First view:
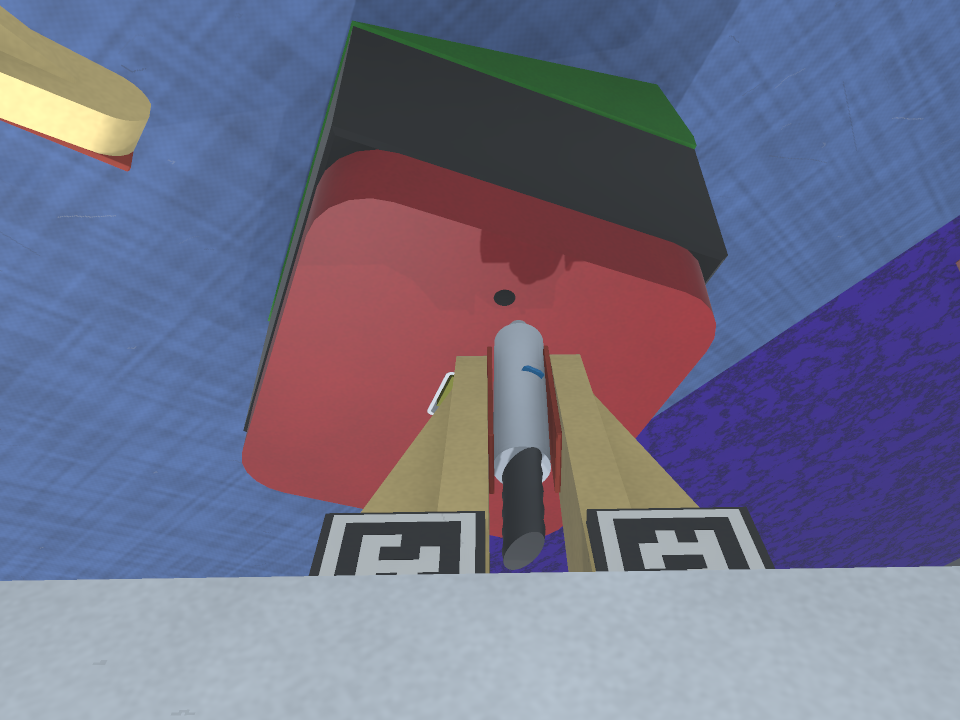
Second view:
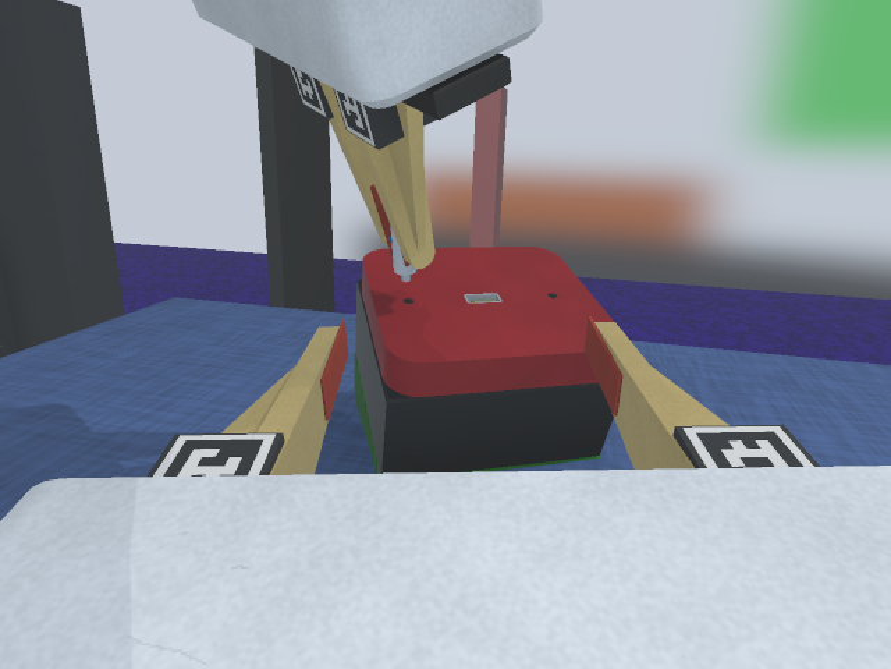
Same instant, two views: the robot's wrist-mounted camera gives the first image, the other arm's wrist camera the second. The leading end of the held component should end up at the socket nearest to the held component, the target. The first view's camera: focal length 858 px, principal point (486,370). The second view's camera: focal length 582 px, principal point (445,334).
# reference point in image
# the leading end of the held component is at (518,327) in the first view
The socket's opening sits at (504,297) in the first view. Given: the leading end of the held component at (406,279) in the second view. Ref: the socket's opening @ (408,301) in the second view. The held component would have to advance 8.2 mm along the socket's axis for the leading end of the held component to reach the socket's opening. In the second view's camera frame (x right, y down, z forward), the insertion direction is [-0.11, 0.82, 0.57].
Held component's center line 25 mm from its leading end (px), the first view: (520,422)
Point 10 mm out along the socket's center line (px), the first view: (505,336)
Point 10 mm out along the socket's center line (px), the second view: (410,277)
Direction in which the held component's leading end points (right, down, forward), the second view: [0.01, 0.75, 0.66]
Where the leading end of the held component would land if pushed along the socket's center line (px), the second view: (404,298)
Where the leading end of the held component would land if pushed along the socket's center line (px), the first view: (516,296)
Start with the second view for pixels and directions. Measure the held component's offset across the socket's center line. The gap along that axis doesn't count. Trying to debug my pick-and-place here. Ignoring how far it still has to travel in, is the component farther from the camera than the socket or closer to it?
Farther
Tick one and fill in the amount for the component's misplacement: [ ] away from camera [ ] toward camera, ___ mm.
Away from camera, 1.7 mm
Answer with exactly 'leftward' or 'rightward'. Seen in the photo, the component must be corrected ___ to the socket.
rightward
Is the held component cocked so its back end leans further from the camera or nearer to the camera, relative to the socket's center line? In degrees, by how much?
Nearer, 6°
